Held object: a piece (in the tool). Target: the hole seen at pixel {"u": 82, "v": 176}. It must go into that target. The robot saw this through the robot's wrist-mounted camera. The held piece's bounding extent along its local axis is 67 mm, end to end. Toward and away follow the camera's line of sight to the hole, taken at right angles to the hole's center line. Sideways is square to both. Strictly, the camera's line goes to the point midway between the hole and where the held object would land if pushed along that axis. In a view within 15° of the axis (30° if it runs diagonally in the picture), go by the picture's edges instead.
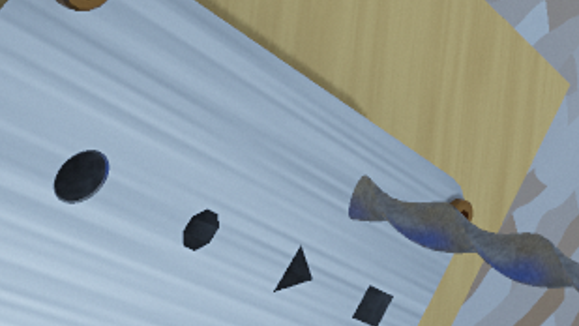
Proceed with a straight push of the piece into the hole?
Not yet. Shift the piece 8 mm down in the image and 1 mm towards the camera. Then guide it straight in.
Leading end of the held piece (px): (358, 196)
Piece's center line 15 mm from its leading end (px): (461, 233)
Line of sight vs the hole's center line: 38°
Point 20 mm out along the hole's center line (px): (189, 220)
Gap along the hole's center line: 40 mm
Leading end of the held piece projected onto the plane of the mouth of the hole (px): (133, 116)
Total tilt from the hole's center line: 0°
